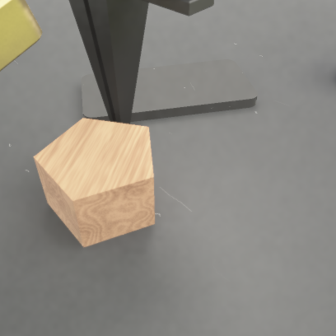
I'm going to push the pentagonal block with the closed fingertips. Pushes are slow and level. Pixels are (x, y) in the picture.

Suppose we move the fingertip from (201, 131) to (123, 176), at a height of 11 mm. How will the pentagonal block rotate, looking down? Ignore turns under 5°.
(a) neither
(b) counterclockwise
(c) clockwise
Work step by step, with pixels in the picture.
In the picture, it goes mostly left.
The center of mass is at (102, 177). Projected to the push's height, it's at (103, 187).
The push's line passes through the center of mass.
Pushing left, through the center of mass, slides it with almost no turn.
Answer: a
